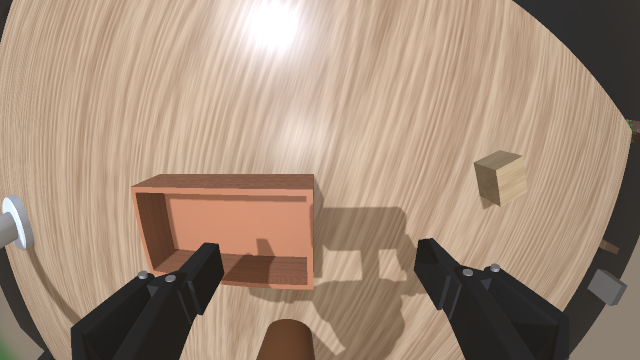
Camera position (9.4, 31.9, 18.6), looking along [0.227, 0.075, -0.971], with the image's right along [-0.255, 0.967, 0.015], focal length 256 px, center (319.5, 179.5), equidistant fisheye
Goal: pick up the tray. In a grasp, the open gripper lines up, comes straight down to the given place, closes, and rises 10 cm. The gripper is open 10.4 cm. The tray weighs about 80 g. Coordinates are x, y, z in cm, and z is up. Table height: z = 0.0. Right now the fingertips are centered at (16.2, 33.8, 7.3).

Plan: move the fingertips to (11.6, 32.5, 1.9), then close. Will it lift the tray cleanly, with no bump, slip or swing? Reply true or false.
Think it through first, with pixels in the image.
Open fingertips: (239, 155) and (393, 152)
Their height above the table: 1.9 cm
Way in: clear.
Between the pads: nothing. They close 0.8 cm to the side of it.
Answer: false
